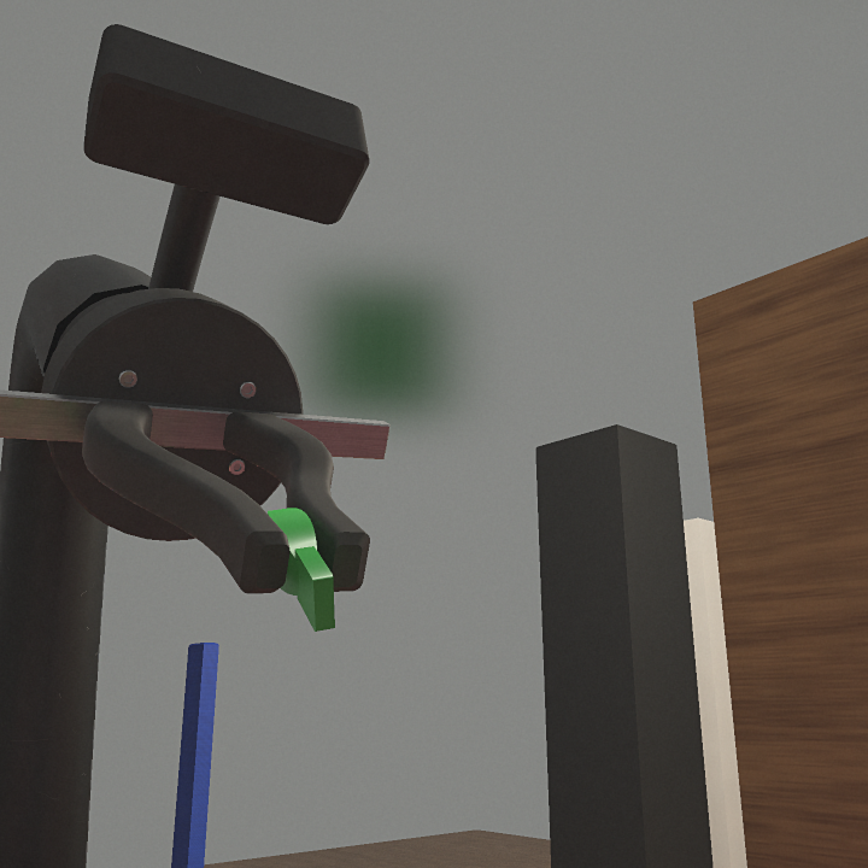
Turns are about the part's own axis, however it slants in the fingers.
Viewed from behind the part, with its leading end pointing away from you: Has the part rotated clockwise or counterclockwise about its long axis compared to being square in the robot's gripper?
Clockwise

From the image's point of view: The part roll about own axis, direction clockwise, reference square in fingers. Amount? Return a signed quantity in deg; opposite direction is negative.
-11.5
